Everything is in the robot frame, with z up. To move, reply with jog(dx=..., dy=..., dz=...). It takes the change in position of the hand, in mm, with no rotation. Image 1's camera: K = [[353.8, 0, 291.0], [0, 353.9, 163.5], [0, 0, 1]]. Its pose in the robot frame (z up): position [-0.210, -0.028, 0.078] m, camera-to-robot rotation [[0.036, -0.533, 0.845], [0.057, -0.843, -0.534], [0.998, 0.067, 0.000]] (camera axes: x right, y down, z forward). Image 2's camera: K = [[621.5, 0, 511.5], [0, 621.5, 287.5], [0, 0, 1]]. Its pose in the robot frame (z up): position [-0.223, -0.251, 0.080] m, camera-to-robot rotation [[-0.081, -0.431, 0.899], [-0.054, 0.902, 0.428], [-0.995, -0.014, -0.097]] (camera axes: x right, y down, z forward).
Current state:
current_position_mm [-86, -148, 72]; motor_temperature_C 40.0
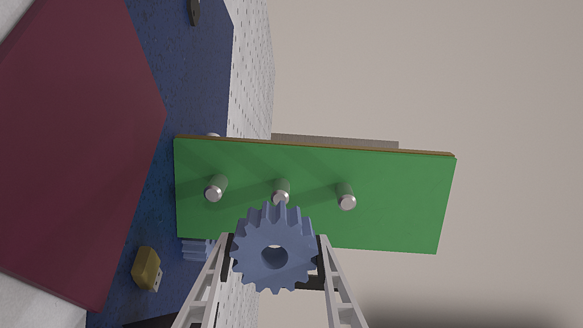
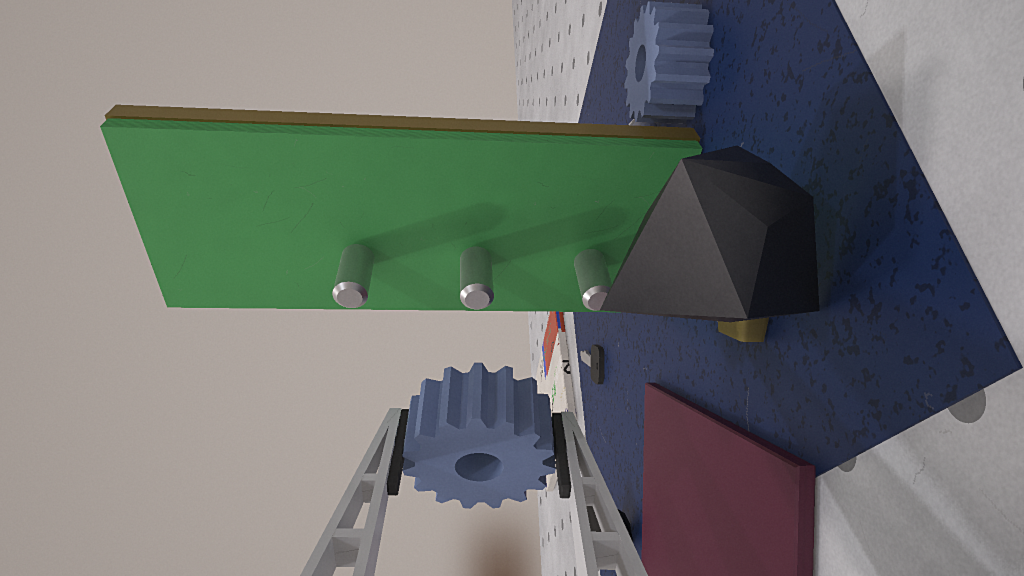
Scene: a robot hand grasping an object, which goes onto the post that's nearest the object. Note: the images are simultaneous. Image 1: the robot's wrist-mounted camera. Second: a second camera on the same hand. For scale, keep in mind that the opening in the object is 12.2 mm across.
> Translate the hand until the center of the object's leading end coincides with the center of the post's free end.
jog(dx=44, dy=-12, dz=0)

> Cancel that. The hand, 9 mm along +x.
jog(dx=9, dy=0, dz=0)
